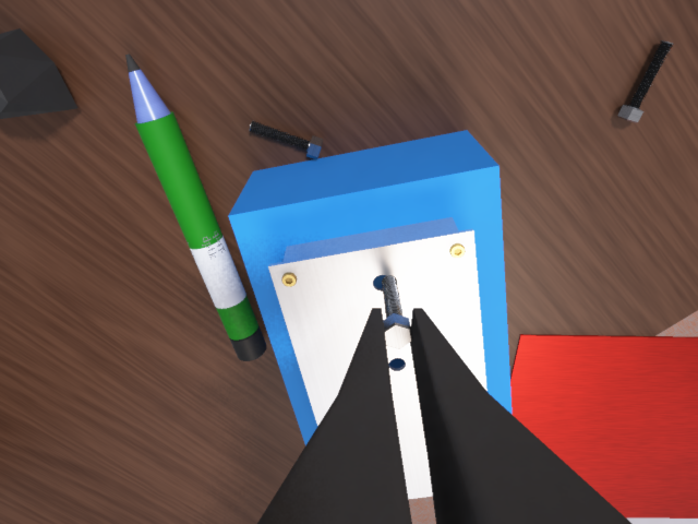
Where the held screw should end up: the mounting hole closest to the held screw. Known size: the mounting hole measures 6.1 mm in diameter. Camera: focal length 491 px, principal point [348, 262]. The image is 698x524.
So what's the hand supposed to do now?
Shift the held screw 2.4 mm to the left and 1.5 mm further from the camera. Then guide it straight in.
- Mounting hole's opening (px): [381, 283]
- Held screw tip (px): [389, 281]
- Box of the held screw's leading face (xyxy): [381, 274, 397, 287]
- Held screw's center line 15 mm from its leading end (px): [393, 307]
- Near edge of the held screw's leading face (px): [388, 274]
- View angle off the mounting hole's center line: 31°
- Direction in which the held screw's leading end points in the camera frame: [0.00, -0.47, 0.88]
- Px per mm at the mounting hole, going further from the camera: 2.7
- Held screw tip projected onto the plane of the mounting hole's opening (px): [388, 278]
